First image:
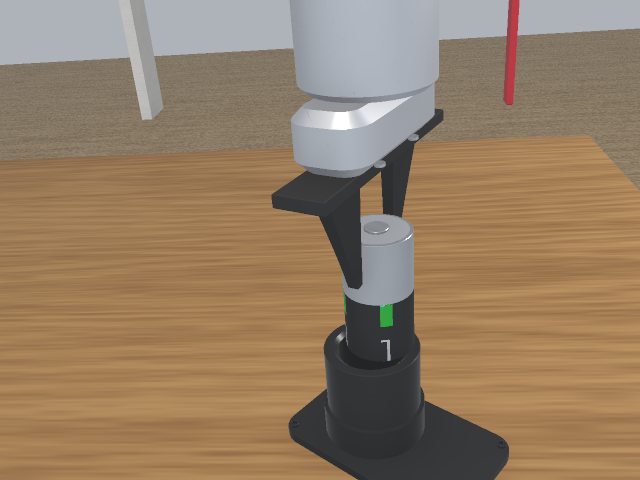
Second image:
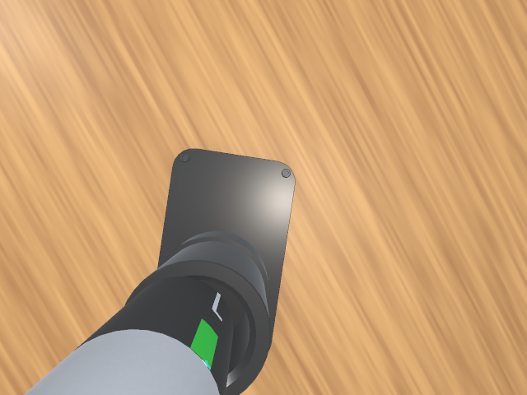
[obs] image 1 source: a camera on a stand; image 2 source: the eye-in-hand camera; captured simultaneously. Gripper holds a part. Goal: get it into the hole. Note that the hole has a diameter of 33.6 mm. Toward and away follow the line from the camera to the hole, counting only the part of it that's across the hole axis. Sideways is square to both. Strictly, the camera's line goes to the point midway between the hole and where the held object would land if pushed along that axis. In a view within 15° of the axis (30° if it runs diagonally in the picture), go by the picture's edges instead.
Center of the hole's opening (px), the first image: (371, 345)
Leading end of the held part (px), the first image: (380, 340)
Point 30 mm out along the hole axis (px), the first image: (369, 292)
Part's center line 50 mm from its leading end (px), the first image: (377, 250)
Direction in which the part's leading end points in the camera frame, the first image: [0.07, 0.89, 0.45]
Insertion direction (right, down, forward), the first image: [0.07, 0.89, 0.45]
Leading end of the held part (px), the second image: (179, 329)
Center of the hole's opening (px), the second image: (195, 336)
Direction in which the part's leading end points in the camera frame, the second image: [-0.05, -0.01, 1.00]
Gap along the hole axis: 0 mm
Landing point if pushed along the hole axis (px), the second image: (179, 329)
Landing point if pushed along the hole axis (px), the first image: (380, 341)

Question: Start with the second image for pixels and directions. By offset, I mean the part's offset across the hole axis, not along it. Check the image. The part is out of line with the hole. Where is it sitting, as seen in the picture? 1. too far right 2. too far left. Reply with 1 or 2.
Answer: 2
